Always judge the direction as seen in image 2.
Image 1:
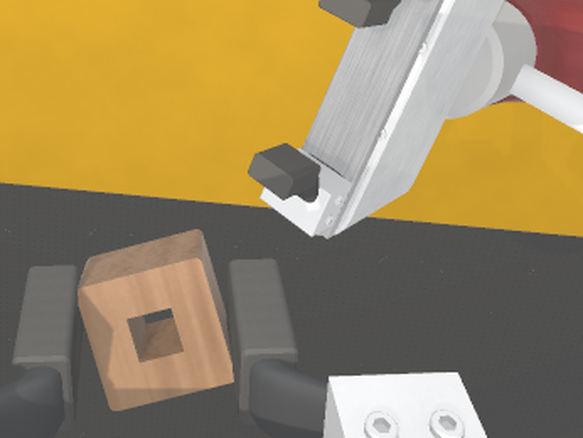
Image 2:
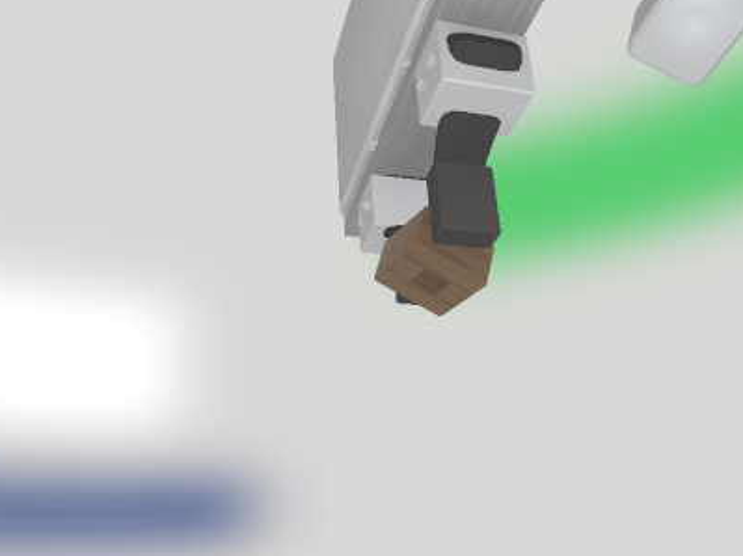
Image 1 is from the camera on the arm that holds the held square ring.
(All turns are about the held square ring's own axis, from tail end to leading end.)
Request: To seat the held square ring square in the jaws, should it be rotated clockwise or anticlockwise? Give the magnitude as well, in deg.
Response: 15 degrees anticlockwise
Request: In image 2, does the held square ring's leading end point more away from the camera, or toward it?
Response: Toward
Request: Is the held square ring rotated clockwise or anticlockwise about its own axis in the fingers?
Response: Clockwise
